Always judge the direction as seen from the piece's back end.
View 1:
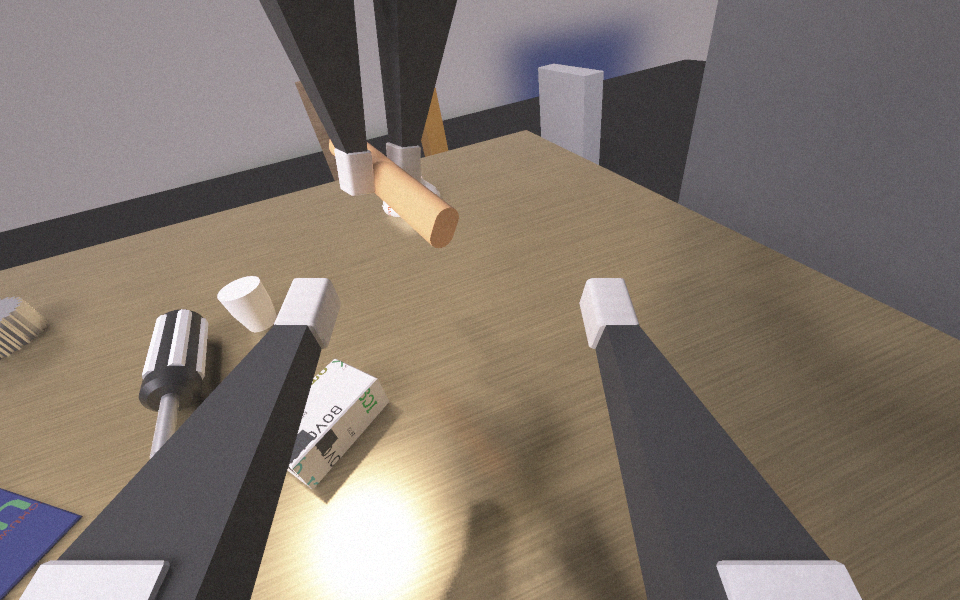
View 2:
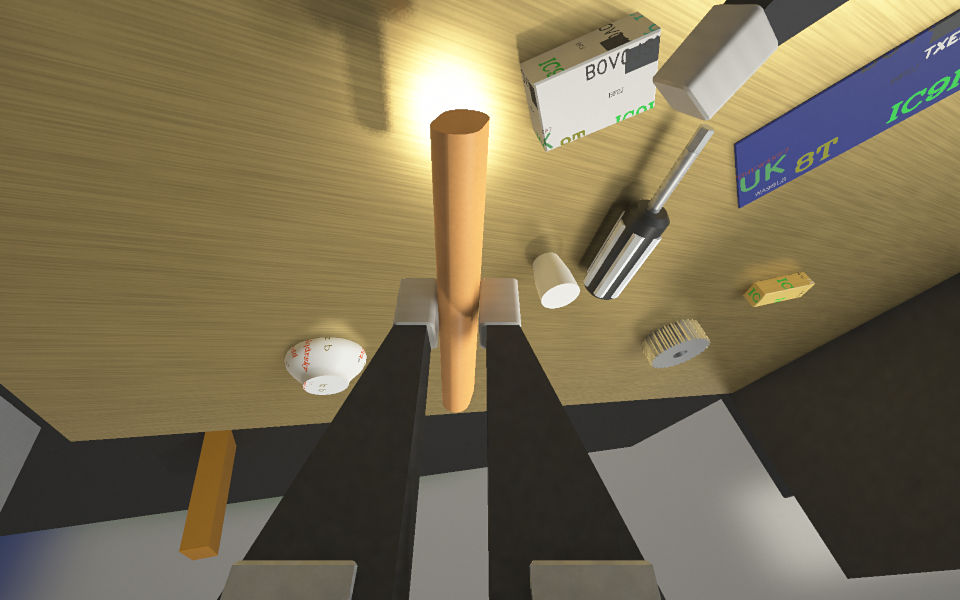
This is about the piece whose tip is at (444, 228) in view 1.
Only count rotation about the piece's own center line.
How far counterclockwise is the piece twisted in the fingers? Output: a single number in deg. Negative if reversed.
15
